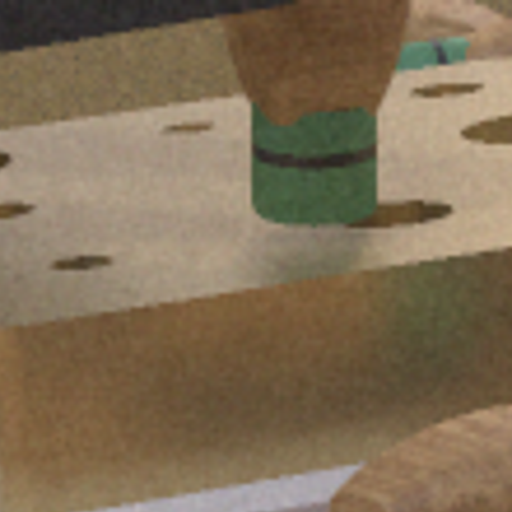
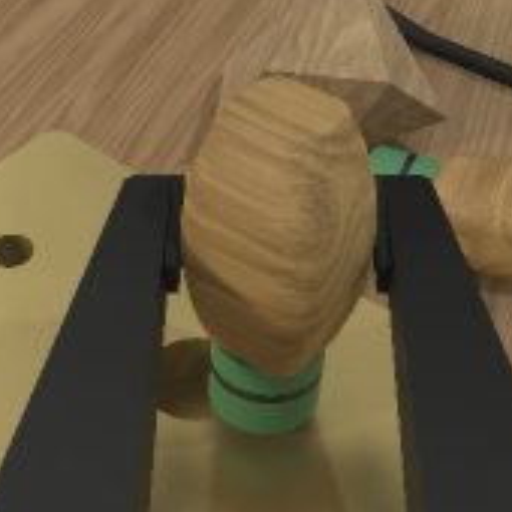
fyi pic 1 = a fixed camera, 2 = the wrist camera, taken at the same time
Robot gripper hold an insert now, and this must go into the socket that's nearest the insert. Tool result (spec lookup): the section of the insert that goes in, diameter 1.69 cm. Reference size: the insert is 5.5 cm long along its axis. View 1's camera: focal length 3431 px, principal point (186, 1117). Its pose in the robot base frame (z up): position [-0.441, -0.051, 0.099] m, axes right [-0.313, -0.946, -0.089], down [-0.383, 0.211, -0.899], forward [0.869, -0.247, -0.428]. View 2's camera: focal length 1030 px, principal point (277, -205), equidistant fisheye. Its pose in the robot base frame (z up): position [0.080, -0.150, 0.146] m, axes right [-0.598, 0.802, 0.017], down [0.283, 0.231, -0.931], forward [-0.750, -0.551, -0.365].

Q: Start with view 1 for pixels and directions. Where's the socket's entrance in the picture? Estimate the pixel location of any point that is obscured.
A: (391, 214)

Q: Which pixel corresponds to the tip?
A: (314, 209)

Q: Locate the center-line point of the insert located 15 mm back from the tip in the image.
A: (314, 96)

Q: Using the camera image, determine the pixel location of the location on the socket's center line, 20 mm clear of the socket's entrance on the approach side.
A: (382, 63)

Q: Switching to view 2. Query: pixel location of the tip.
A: (264, 396)

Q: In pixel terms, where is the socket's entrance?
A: (196, 378)

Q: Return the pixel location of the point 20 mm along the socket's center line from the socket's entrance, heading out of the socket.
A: (191, 300)

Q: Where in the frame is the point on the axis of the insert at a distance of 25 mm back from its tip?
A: (274, 281)

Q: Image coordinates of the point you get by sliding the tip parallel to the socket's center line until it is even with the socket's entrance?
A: (263, 405)

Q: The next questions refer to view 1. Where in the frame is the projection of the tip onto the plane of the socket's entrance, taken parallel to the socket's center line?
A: (316, 229)

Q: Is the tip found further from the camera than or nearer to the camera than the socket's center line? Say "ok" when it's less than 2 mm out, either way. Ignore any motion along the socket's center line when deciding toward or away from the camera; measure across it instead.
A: Nearer

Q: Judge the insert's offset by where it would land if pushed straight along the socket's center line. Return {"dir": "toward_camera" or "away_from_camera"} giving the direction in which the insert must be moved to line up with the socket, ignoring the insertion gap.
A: {"dir": "away_from_camera"}

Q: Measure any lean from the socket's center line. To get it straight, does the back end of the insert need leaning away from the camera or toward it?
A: Away from the camera

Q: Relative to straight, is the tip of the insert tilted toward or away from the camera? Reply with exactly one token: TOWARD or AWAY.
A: AWAY

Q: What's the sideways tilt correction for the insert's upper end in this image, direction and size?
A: Left, 4°

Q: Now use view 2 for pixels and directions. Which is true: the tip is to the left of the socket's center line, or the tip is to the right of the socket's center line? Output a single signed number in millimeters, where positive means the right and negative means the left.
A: 10.5
